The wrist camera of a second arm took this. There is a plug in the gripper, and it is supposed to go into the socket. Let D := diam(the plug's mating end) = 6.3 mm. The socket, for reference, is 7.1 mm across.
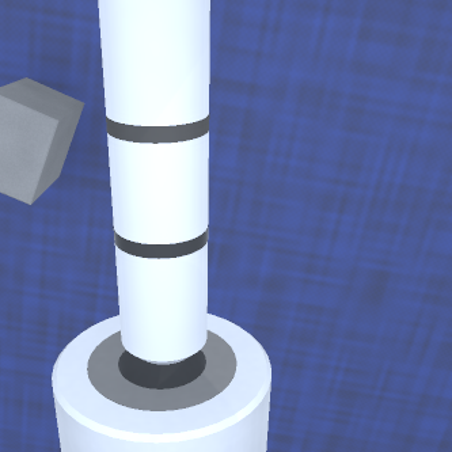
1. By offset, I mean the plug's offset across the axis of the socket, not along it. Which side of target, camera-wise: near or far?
Near.
